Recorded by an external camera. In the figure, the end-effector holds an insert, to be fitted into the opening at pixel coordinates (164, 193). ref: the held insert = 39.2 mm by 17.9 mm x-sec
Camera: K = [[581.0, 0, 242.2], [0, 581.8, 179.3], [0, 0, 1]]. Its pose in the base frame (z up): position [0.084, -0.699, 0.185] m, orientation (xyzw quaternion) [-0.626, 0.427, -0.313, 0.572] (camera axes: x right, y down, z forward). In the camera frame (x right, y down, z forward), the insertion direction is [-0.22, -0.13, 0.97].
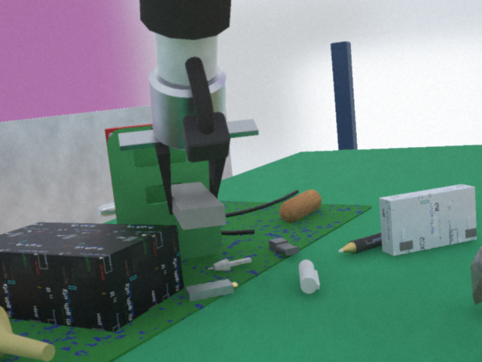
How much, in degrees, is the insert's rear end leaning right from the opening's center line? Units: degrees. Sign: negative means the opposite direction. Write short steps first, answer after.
Tip at (183, 191)
50 mm back along its center line: (190, 200)
If it were straight, that would be at (189, 198)
The difference has a component of 1.0 px right
At about 0.99 px/mm, that's 1.0 / 0.99 = 1.0 mm
Its rear end leans asin(1.0 / 50) = 1° that way, so its tip points left
Final answer: 1
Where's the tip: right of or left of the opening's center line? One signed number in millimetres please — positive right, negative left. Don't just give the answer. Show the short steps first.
Tip at (183, 191), opening at (164, 193)
Gap along the axis ≈ 4.4 mm
Pushed straight in, it lands at (183, 191)
Its miss has a component of 18.6 px right
Scale that way ≈ 0.92 px/mm
Offset = 18.6 / 0.92 = 20.2 mm
Final answer: 20.2
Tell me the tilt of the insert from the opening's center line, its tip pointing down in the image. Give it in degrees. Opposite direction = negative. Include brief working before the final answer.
Tip at (183, 191)
50 mm back along its center line: (190, 200)
If it were straight, that would be at (189, 198)
The difference has a component of 2.0 px down in the image
At about 0.98 px/mm, that's 2.0 / 0.98 = 2.0 mm
Its rear end leans asin(2.0 / 50) = 2° that way, so its tip points up in the image
Final answer: -2
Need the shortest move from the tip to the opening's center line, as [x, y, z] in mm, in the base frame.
[-12.8, 15.9, -0.2]
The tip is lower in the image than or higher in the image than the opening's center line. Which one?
higher
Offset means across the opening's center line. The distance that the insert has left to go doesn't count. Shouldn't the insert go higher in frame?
No
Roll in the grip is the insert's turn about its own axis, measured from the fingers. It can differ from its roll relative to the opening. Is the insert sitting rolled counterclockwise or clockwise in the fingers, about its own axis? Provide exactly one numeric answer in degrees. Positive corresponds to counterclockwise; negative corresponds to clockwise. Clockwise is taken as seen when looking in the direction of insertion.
-2
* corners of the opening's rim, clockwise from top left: (145, 187), (181, 183), (183, 199), (147, 204)
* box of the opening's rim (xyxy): [145, 183, 183, 204]
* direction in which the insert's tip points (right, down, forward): [-0.24, -0.16, 0.96]
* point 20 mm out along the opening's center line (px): (166, 196)
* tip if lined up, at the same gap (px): (164, 194)
